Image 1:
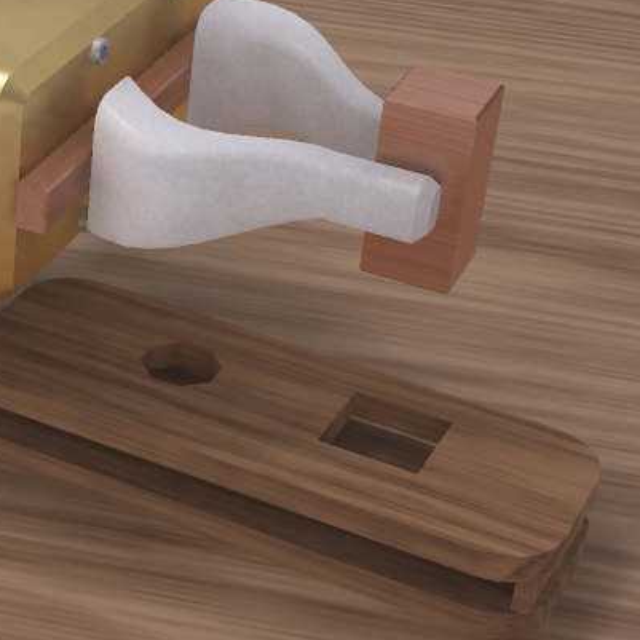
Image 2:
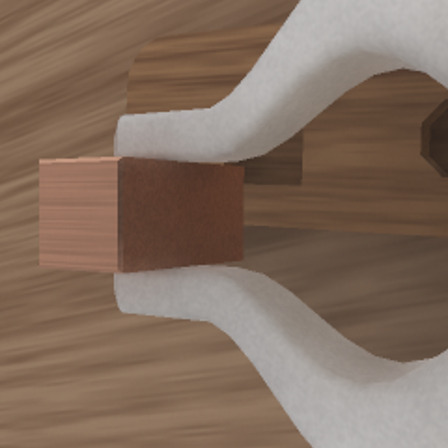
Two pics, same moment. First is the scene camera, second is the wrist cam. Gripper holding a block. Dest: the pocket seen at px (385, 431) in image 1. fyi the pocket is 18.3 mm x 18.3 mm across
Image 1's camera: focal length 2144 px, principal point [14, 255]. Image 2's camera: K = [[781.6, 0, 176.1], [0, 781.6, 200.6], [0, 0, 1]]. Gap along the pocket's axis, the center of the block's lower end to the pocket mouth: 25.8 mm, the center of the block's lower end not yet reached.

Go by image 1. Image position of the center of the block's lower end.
[417, 263]
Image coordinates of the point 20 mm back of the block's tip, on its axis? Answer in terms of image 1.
[433, 162]
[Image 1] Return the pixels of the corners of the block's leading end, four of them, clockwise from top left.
[390, 234], [470, 256], [445, 294], [362, 271]
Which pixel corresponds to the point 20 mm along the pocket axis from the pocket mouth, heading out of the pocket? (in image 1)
[401, 334]
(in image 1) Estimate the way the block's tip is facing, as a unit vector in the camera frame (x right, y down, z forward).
[-0.04, 0.86, 0.50]
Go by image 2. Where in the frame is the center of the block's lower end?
[206, 213]
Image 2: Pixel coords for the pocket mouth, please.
[262, 140]
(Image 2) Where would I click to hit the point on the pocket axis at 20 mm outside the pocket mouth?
[210, 132]
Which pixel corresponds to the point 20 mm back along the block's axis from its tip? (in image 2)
[136, 213]
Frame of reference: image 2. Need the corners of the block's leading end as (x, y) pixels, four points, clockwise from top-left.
[172, 172], [242, 170], [242, 256], [171, 253]
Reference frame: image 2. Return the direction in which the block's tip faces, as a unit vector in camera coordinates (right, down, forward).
[0.57, 0.01, 0.82]
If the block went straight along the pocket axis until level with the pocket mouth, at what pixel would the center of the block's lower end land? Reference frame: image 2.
[274, 211]
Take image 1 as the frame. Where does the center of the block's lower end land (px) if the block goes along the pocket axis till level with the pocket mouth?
[397, 387]
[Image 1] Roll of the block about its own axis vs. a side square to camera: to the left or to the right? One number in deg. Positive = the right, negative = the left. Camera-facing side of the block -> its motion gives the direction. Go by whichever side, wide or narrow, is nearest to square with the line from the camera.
-14
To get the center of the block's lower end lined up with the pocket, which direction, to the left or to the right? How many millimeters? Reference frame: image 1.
0.8 mm left
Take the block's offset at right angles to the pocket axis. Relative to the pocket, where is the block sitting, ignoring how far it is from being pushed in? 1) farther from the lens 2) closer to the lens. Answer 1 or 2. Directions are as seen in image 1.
1
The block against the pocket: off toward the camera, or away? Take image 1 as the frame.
away
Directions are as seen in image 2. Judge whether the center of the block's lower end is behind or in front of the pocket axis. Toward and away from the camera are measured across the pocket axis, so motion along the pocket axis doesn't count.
in front
